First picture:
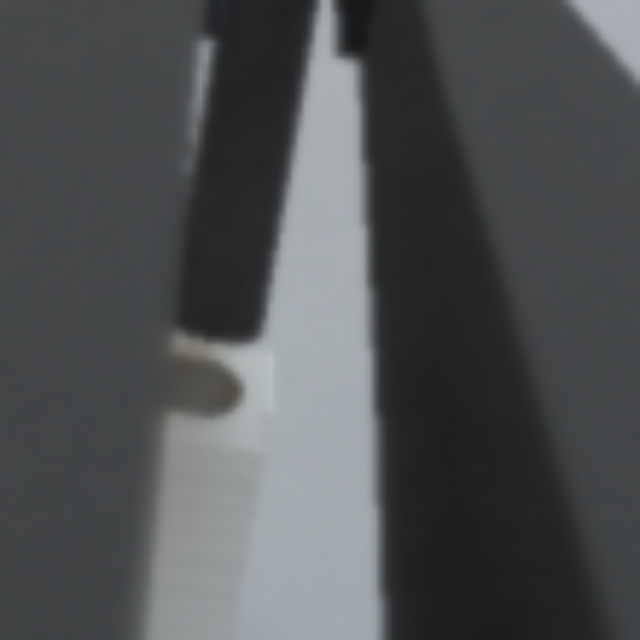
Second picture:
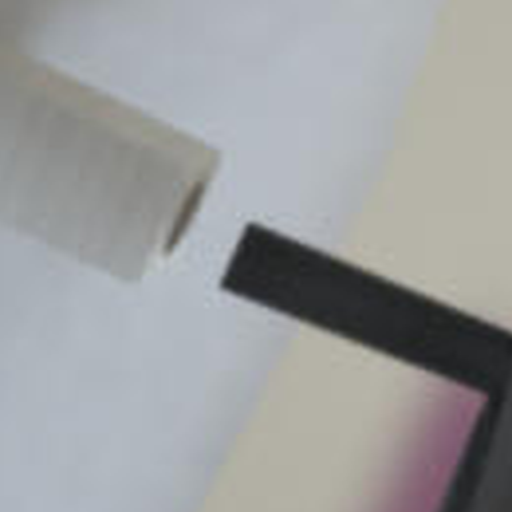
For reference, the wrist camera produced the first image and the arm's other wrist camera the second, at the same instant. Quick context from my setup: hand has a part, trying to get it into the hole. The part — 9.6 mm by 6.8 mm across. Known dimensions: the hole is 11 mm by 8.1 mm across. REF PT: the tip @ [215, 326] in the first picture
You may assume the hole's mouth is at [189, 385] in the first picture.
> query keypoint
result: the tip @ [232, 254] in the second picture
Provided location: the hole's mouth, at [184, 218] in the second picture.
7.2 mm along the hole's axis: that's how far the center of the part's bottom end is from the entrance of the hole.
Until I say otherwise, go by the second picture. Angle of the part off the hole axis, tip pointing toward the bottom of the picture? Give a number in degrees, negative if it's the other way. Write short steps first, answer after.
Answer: Tip at [232, 254]
30 mm back along its center line: [446, 342]
If it were straight, that would be at [446, 356]
The difference has a component of 13.6 px toward the top of the picture
At about 7.58 px/mm, that's 13.6 / 7.58 = 1.8 mm
Its back end leans asin(1.8 / 30) = 3° that way, so its tip points toward the bottom of the picture
Answer: 3
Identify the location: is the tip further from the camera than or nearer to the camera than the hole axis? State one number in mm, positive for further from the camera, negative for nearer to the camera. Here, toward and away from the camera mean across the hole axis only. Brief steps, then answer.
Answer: The second picture: tip at [232, 254], hole at [184, 218]
The first picture: tip at [215, 326], hole at [189, 385]
Let g be the gap along the axis, d the offset away from the second picture's camera, and s the offset downward in the second picture
s ≈ 1.4 mm
In the second picture it looks 7.2 mm out along the axis: 0.98 g + 0.19 d = 7.2
In the first picture it looks 5.5 mm out along the axis: 0.76 g + 0.62 d - 0.2 s = 5.5
Solving: g = 7.3 mm, d = 0.4 mm
Answer: 0.4
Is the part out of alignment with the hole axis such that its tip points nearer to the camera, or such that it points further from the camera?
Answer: nearer
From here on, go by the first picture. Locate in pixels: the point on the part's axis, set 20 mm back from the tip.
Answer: [247, 133]
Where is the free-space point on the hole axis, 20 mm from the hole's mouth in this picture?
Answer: [218, 214]
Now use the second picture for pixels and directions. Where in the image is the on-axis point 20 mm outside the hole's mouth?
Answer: [330, 289]
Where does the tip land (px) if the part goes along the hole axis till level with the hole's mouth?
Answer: [179, 228]
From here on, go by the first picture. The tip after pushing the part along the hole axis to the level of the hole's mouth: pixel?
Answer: [205, 386]
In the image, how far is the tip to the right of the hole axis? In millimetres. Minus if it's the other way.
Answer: 1.5
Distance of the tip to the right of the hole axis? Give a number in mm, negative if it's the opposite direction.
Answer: 1.5
